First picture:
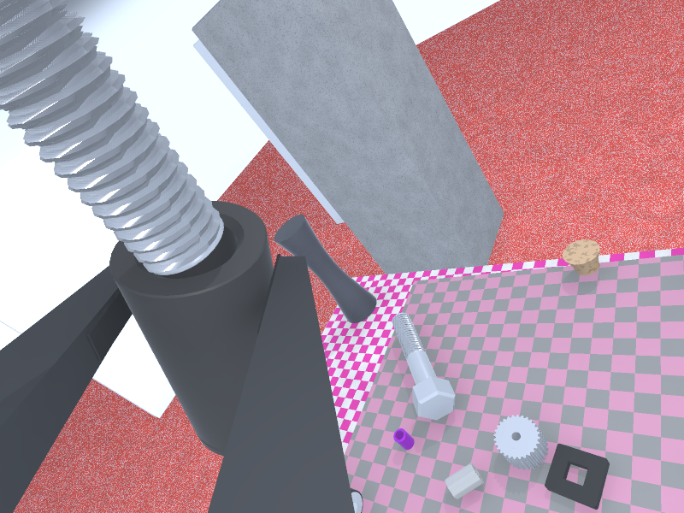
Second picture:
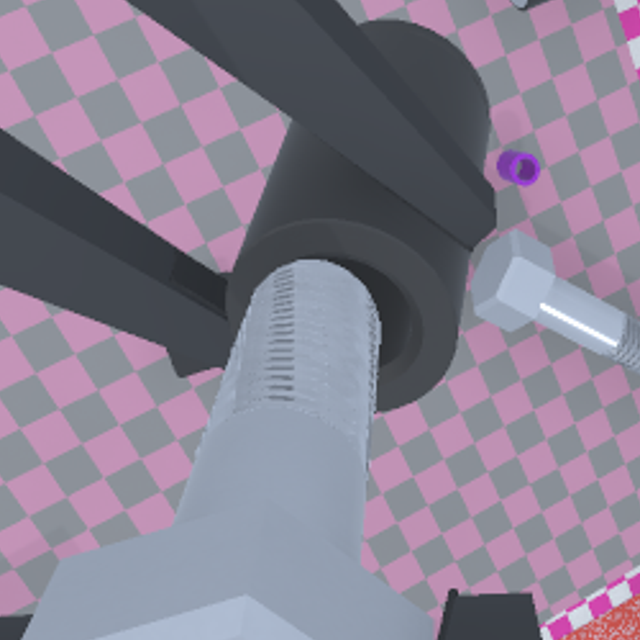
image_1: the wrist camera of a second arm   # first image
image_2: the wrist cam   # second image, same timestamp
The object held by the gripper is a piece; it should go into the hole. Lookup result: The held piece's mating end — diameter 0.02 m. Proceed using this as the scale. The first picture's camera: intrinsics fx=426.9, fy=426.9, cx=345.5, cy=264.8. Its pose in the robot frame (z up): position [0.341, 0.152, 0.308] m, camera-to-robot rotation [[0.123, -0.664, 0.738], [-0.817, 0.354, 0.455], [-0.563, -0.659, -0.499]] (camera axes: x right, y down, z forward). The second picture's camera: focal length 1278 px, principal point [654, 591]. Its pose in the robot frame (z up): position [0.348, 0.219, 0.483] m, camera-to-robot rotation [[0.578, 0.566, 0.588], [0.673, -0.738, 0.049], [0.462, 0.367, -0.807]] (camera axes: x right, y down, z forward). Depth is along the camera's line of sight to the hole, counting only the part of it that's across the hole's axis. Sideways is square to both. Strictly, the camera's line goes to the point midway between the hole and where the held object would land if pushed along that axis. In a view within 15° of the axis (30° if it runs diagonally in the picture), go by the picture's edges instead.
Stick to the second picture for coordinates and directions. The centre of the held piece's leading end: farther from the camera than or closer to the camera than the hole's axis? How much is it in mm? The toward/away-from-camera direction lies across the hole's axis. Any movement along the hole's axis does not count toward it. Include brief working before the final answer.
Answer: The second picture: tip at [315, 321], hole at [342, 324]
The first picture: tip at [186, 243], hole at [190, 242]
Let g be the gap along the axis, d the offset away from the second picture's camera, and s the offset to the right in the second picture
s ≈ -4.0 mm
In the second picture it looks 0.8 mm out along the axis: 0.58 g + 0.81 d + 0.01 s = 0.8
In the first picture it looks -0.1 mm out along the axis: 0.82 g - 0.01 d + 0.58 s = -0.1
Solving: g = 2.7 mm, d = -0.9 mm
Answer: closer, 0.9 mm
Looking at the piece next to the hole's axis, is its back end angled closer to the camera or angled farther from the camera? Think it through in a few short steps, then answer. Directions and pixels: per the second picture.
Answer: If it were straight, the piece would be seen about 36° from end-on
It's seen about 19° from end-on
Its back end leans 36 - 19 = 17° closer to the camera, so its tip points farther from the camera
Answer: closer
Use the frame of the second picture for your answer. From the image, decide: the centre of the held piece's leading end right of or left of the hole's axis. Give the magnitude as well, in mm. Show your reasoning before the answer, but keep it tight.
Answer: Tip at [315, 321], hole at [342, 324]
Gap along the axis ≈ 2.7 mm
Pushed straight in, it lands at [318, 311]
Its miss has a component of 26.8 px left
Scale that way ≈ 6.66 px/mm
Offset = 26.8 / 6.66 = 4.0 mm
Answer: left, 4.0 mm
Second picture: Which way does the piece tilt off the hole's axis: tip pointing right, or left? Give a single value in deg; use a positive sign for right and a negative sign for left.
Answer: -2
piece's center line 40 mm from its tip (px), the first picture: [46, 72]
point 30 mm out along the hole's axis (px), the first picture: [148, 118]
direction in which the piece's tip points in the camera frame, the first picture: [0.29, 0.65, 0.70]
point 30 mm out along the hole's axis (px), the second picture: [310, 444]
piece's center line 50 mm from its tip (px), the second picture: [287, 454]
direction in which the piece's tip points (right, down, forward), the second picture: [-0.16, -0.50, 0.85]
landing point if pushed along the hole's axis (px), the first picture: [189, 253]
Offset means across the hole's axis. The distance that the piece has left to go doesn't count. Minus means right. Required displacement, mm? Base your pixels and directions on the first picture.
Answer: -1.0 mm
